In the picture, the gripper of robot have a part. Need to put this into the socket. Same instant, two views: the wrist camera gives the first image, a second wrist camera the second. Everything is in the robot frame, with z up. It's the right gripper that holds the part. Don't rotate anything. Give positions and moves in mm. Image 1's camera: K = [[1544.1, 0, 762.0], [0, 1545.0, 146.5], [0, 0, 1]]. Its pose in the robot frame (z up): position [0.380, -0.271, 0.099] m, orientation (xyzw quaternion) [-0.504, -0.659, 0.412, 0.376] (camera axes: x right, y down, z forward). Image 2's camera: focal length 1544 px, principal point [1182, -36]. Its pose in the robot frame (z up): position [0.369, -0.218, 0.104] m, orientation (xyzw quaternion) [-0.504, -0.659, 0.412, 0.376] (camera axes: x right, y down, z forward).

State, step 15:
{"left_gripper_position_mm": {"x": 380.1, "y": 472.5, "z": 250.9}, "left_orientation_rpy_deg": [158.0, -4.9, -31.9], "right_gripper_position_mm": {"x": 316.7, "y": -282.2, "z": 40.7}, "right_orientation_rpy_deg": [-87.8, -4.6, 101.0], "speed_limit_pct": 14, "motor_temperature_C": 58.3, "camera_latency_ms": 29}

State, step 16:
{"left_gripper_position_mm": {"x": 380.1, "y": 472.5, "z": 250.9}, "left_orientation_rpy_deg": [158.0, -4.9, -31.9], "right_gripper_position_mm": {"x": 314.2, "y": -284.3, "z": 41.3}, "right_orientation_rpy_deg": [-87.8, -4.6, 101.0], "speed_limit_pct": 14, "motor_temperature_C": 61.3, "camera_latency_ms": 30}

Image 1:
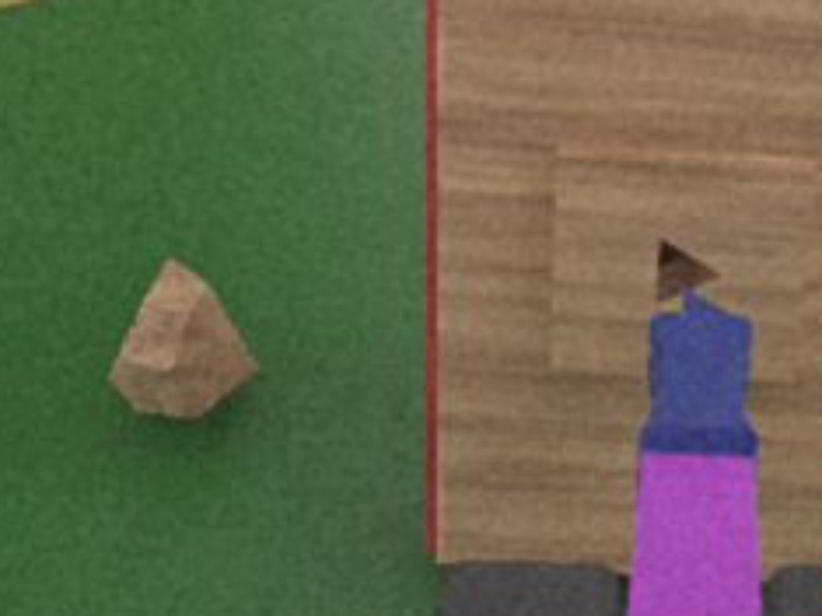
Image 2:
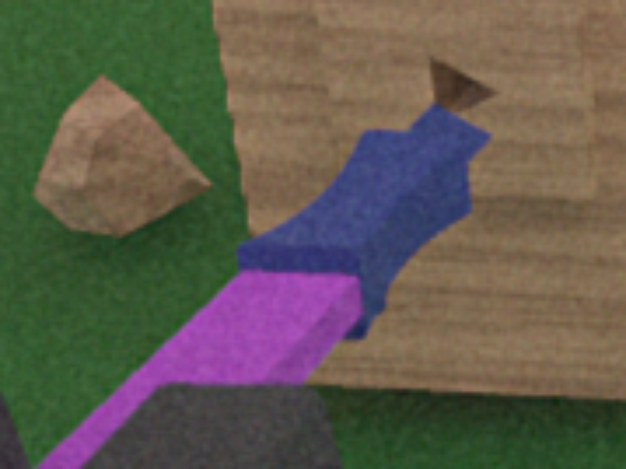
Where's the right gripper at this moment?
{"x": 314.2, "y": -284.3, "z": 41.3}
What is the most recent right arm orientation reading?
[-87.8, -4.6, 101.0]
